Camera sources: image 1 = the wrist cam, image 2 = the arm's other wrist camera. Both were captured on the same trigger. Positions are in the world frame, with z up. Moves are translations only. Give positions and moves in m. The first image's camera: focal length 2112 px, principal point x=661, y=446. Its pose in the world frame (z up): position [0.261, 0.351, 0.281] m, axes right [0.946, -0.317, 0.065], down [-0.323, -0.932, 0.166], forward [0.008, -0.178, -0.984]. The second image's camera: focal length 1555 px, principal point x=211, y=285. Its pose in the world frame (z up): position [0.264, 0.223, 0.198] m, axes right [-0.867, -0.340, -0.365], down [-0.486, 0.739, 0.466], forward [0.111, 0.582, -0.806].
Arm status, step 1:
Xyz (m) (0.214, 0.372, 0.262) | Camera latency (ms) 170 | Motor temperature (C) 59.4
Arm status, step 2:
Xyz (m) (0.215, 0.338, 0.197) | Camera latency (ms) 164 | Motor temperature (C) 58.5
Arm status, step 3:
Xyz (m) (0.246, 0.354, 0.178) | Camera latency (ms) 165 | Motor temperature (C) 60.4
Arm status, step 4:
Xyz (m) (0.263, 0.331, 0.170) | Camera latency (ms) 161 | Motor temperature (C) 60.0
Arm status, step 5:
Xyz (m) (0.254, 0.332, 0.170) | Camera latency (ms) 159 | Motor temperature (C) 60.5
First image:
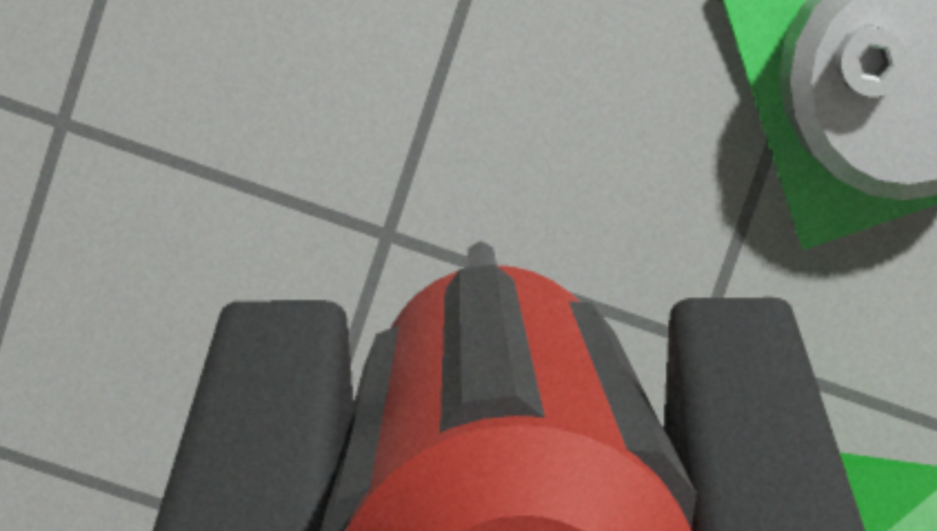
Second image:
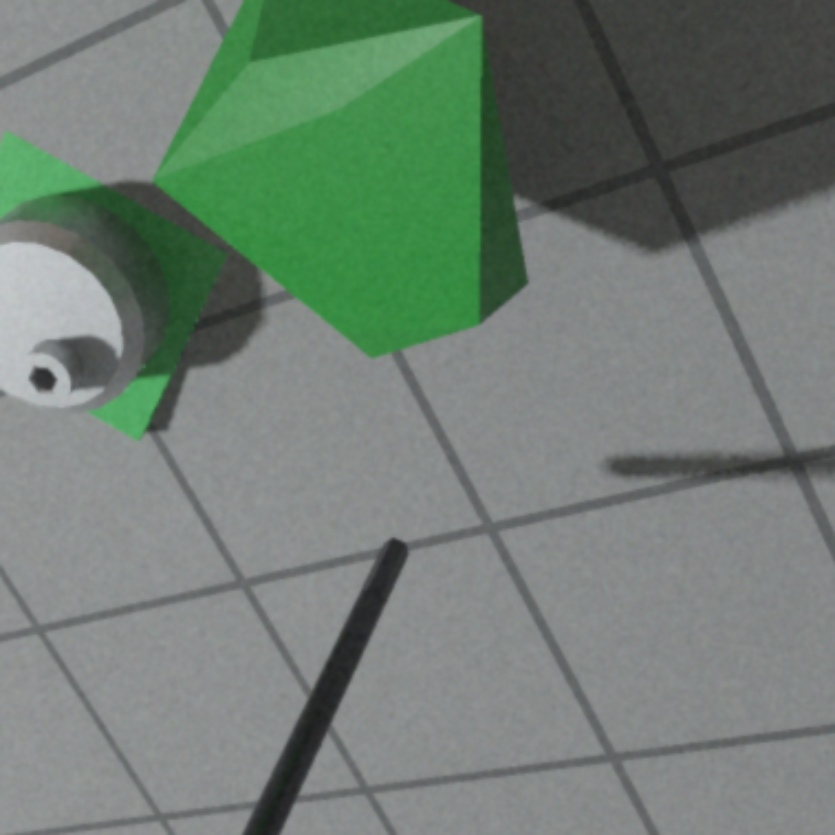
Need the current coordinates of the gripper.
(0.254, 0.332, 0.170)
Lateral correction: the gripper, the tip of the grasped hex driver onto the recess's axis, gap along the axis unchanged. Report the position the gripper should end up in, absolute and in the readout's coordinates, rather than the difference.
(0.298, 0.337, 0.170)
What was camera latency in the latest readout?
159 ms
